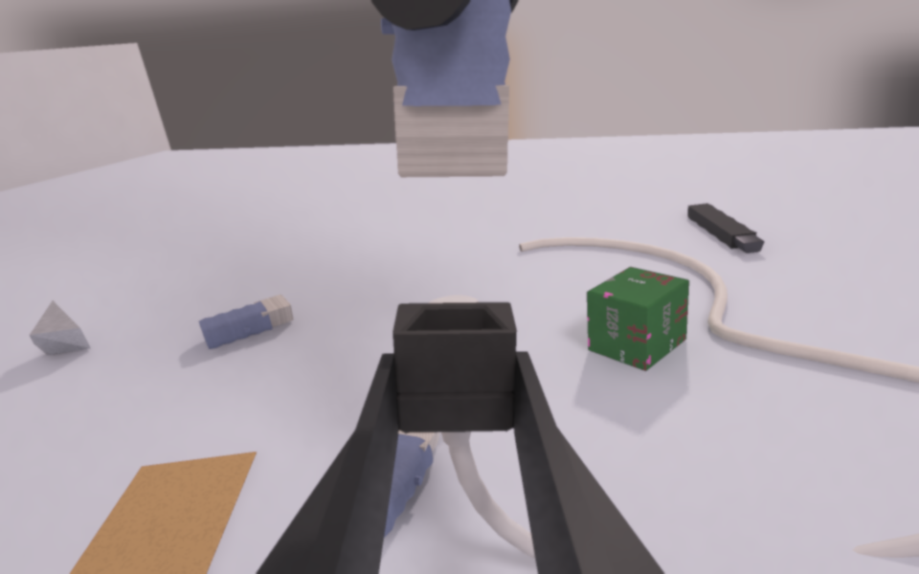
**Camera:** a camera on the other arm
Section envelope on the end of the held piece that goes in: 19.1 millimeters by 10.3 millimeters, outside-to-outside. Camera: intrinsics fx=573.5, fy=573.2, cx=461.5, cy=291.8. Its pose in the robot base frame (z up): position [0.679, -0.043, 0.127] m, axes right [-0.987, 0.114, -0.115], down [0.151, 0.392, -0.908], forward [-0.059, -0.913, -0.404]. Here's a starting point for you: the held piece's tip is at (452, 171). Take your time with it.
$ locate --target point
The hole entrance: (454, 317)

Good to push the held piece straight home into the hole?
Yes. It's lined up and straight, so push it straight in.
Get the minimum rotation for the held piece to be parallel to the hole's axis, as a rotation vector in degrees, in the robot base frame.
[0, 0, 0]
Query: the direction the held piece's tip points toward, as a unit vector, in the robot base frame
[0.11, 0.01, -0.99]
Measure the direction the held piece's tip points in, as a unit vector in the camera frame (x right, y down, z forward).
[0.01, 0.92, 0.38]
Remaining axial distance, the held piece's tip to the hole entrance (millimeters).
29.4 mm
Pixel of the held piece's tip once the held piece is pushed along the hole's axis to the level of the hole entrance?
(454, 317)
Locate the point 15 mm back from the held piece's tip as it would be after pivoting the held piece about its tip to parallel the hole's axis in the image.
(451, 84)
